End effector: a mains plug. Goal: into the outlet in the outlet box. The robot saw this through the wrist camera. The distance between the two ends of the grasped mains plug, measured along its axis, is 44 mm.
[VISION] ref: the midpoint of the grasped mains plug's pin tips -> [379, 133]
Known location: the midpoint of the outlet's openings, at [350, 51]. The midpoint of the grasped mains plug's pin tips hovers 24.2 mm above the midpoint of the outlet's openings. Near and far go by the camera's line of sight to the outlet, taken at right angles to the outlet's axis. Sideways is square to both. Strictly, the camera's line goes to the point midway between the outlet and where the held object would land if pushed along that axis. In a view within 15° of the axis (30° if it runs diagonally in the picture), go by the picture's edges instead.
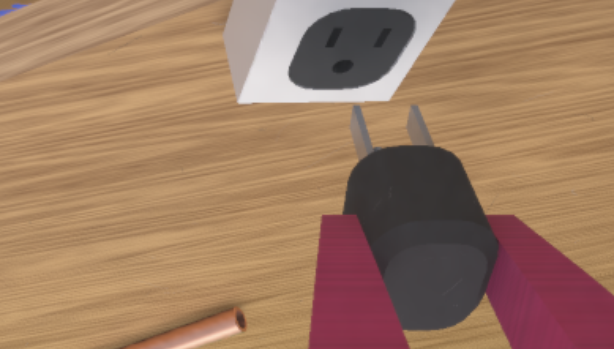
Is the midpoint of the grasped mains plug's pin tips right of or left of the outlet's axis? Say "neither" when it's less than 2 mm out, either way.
neither
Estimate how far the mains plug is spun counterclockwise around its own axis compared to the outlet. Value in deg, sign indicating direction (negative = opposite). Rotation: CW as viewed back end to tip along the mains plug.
9
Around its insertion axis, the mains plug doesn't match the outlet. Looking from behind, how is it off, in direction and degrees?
Counter-clockwise by 9°
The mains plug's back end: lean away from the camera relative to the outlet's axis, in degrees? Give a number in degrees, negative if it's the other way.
-21
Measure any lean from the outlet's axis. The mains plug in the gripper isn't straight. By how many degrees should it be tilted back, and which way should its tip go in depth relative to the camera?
21°, tip toward the camera
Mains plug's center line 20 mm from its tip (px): [399, 194]
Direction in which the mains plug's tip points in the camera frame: [0.00, -0.58, 0.82]
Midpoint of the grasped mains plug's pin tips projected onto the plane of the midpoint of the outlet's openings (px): [350, 51]
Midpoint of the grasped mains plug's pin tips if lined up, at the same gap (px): [379, 133]
